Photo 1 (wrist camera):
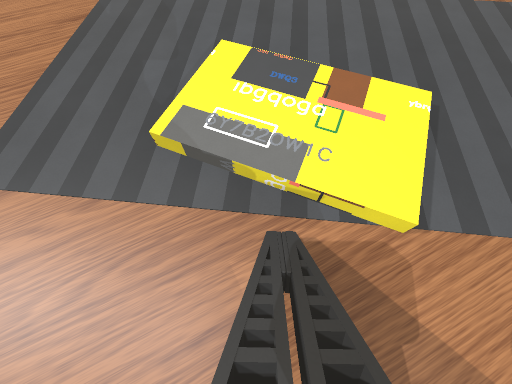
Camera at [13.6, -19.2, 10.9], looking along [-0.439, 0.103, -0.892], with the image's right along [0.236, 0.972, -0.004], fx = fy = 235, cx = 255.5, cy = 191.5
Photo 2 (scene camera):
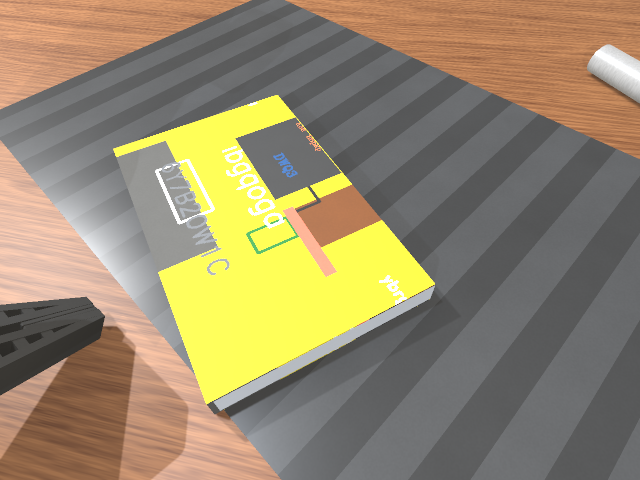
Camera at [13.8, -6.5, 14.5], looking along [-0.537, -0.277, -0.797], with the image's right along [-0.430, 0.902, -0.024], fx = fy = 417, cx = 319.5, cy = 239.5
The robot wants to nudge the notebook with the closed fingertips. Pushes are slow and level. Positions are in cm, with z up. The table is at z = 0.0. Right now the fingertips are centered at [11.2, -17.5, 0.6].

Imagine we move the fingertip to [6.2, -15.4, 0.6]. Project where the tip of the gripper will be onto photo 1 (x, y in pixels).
[291, 144]

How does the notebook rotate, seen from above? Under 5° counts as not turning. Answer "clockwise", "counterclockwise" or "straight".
straight
